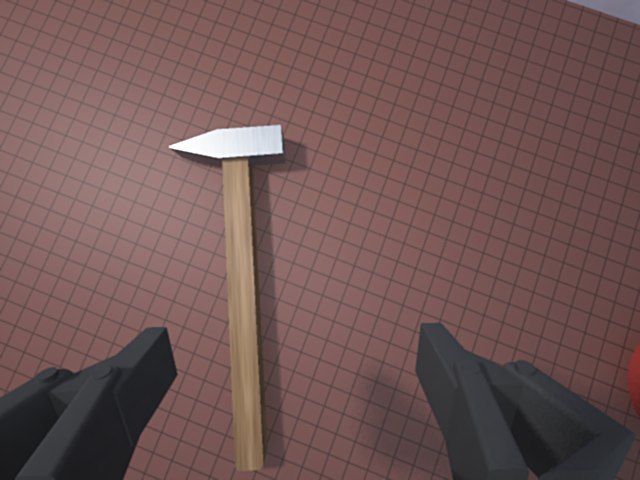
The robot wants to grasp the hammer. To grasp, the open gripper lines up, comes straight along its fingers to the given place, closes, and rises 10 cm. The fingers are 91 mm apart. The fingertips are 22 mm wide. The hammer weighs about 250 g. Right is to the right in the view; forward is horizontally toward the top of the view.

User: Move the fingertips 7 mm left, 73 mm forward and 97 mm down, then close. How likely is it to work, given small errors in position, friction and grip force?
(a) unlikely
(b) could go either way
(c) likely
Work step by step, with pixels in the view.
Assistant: Open fingertips: [235, 210] and [359, 208]
Their height above the table: 10 mm
Way in: a finger hits the hammer at [225, 228].
Answer: a

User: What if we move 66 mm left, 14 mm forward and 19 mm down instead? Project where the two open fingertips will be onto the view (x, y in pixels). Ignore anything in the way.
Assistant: [47, 305] and [253, 302]

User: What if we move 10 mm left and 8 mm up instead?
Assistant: [132, 358] and [396, 354]
